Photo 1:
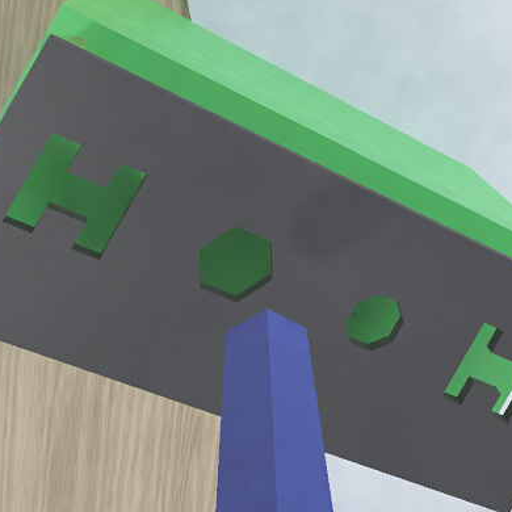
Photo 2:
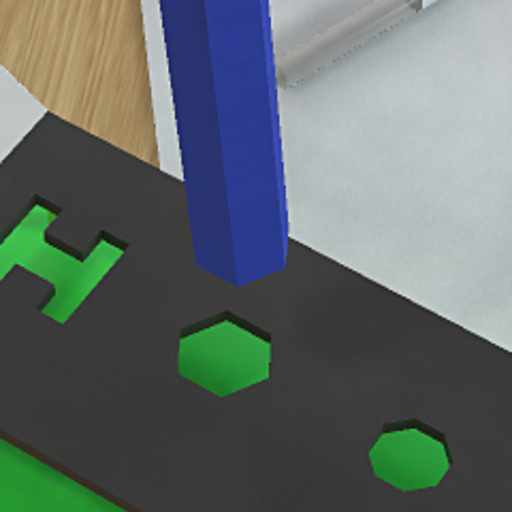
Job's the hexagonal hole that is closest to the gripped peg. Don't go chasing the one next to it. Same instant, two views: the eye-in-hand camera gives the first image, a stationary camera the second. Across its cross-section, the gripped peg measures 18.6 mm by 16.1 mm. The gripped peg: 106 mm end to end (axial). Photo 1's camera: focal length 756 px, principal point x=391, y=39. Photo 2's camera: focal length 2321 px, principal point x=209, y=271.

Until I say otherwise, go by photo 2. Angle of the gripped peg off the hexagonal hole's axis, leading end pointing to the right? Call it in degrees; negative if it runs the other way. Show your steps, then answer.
Leading end at x=242, y=246
50 mm back along its center line: x=220, y=52
If it were straight, that would be at x=249, y=63
The difference has a component of 29.1 px to the left
At about 6.11 px/mm, that's 29.1 / 6.11 = 4.8 mm
Its tail end leans asin(4.8 / 50) = 6° that way, so its leading end points to the right
So: 6
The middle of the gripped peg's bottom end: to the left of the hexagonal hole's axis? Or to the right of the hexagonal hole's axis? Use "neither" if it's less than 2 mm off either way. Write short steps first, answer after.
Leading end at x=242, y=246, hexagonal hole at x=224, y=353
Gap along the axis ≈ 36.9 mm
Pushed straight in, it lands at x=238, y=360
Its miss has a component of 14.5 px to the right
Scale that way ≈ 5.16 px/mm
Offset = 14.5 / 5.16 = 2.8 mm
So: right
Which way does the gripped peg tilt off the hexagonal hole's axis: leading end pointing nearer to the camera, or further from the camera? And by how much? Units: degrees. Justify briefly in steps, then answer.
If it were straight, the gripped peg would be seen about 37° from end-on
It's seen about 40° from end-on
Its tail end leans 40 - 37 = 3° further from the camera, so its leading end points nearer to the camera
So: nearer, 3 degrees
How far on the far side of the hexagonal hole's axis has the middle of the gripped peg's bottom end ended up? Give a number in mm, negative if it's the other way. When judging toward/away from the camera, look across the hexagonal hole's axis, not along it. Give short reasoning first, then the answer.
Photo 2: leading end at x=242, y=246, hexagonal hole at x=224, y=353
Photo 1: leading end at x=265, y=351, hexagonal hole at x=236, y=264
Let g be the gap along the axis, d the offset away from photo 2's camera, and s the offset to the right in photo 2
s ≈ 2.8 mm
In photo 2 it looks 19.3 mm out along the axis: 0.56 g + 0.83 d = 19.3
In photo 1 it looks 18.2 mm out along the axis: 0.44 g - 0.89 d + 0.12 s = 18.2
Solving: g = 37.1 mm, d = -1.8 mm
So: -1.8
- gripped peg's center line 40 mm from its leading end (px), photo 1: x=271, y=489
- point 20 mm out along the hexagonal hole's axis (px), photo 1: x=243, y=304
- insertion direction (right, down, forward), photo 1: [-0.28, -0.17, 0.95]
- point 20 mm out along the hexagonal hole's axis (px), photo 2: x=225, y=293
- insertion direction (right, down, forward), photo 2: [-0.01, 0.59, 0.81]
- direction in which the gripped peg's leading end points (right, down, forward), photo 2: [0.08, 0.63, 0.77]
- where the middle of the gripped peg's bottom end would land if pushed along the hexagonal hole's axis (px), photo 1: x=248, y=269
